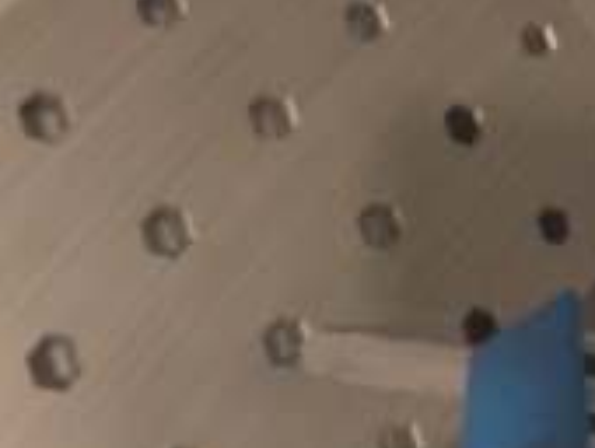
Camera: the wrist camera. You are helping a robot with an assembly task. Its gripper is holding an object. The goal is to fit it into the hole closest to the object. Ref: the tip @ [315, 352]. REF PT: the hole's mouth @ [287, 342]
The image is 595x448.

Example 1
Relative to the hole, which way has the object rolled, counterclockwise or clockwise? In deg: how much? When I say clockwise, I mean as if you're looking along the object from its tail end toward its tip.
counterclockwise, 2°
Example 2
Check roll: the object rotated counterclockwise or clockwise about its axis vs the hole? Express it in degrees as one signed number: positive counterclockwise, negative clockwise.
2
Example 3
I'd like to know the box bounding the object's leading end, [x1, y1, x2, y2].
[301, 333, 329, 371]
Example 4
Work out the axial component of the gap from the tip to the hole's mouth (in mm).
9.9 mm
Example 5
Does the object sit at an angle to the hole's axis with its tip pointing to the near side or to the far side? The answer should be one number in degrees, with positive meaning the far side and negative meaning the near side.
-17
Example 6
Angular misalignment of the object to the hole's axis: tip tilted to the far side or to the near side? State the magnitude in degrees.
near side, 17°
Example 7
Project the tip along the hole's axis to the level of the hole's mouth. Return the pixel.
[295, 356]
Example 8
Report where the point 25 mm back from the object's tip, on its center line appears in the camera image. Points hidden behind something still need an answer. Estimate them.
[412, 365]
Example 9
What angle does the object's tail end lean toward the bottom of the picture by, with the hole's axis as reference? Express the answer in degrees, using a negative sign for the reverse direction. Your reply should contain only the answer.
13
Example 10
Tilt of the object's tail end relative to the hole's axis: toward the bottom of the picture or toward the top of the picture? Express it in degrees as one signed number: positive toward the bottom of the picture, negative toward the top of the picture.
13
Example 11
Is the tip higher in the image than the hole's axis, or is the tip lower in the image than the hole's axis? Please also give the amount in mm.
lower, 3.1 mm
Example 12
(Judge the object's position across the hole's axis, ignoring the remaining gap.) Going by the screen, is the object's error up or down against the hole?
The error is down on the screen.
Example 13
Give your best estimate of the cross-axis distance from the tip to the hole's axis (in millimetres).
3.2 mm
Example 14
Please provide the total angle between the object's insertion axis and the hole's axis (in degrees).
21°
